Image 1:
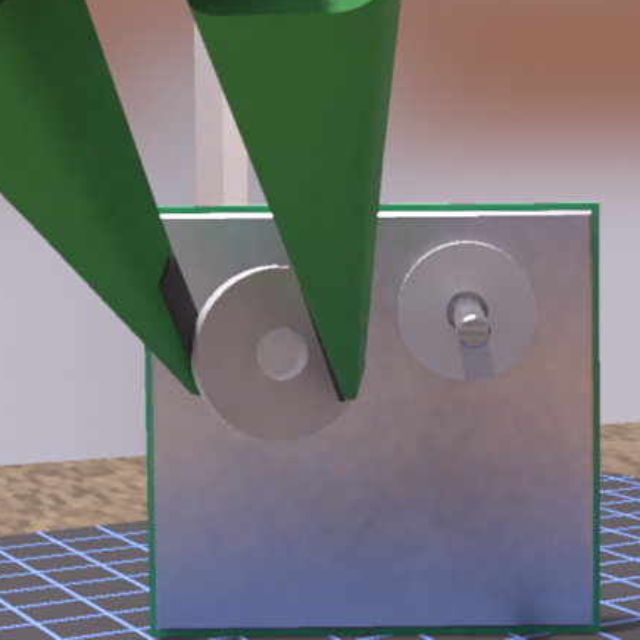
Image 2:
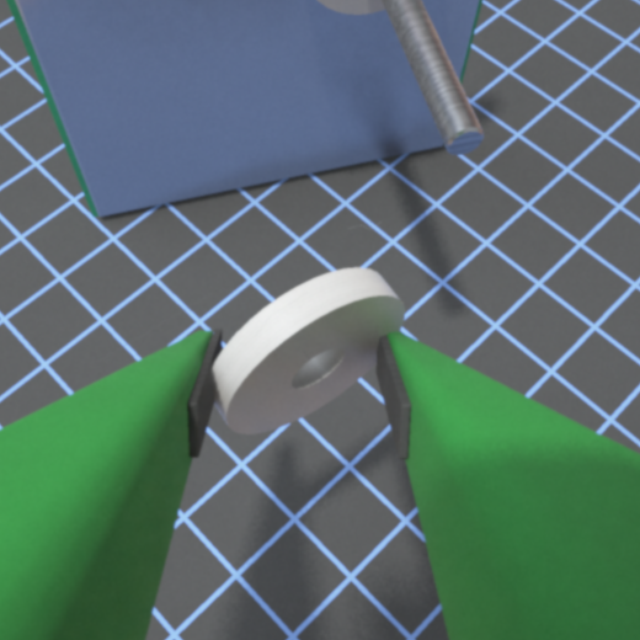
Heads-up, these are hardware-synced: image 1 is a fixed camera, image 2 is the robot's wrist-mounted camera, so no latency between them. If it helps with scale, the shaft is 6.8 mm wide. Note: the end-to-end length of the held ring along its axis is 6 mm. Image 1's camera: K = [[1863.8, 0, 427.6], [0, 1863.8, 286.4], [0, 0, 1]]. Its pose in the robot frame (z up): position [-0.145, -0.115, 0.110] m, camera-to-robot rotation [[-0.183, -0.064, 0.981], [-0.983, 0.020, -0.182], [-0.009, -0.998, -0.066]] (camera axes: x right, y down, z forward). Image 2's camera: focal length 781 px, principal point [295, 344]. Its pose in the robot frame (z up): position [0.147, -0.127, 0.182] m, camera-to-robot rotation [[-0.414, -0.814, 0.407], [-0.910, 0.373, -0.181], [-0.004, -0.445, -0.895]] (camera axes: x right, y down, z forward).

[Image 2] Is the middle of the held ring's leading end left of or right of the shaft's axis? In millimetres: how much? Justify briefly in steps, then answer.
Leading end at [298, 340], shaft at [466, 143]
Gap along the axis ≈ 29.5 mm
Pushed straight on, it lands at [254, 189]
Its miss has a component of 214.2 px left
Scale that way ≈ 5.93 px/mm
Offset = 214.2 / 5.93 = 36.1 mm
Answer: Left, 36.1 mm
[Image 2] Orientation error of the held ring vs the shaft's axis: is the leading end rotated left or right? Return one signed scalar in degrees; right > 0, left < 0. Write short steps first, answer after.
Leading end at [298, 340]
10 mm back along its center line: [334, 391]
If it were straight, that would be at [315, 399]
The difference has a component of 20.2 px right
At about 6.74 px/mm, that's 20.2 / 6.74 = 3.0 mm
Its back end leans asin(3.0 / 10) = 17° that way, so its leading end points left
Answer: -17
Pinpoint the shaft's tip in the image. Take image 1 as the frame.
[474, 332]
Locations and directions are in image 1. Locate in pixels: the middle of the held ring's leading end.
[275, 351]
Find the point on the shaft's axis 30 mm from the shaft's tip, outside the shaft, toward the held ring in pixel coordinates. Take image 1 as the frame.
[479, 347]
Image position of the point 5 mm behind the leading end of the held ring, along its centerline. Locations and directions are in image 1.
[281, 353]
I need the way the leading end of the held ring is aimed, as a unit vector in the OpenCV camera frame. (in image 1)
[-0.31, -0.04, 0.95]
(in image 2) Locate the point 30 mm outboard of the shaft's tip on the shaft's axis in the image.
[531, 288]
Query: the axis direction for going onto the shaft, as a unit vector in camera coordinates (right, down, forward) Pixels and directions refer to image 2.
[-0.25, -0.87, 0.43]
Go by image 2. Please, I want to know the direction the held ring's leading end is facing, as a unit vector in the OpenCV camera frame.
[-0.53, -0.75, 0.39]
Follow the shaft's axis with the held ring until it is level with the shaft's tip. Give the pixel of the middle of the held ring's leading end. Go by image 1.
[286, 336]
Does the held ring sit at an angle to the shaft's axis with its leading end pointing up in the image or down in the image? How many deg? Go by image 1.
Down, 1°
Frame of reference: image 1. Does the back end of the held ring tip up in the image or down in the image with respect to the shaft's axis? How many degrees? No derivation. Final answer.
Up, 1°
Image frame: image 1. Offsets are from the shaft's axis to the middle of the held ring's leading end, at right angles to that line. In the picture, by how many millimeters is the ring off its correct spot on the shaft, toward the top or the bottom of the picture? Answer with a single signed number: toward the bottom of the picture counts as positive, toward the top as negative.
+0.8 mm
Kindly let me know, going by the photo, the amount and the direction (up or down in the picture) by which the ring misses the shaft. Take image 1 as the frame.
Down, 0.8 mm
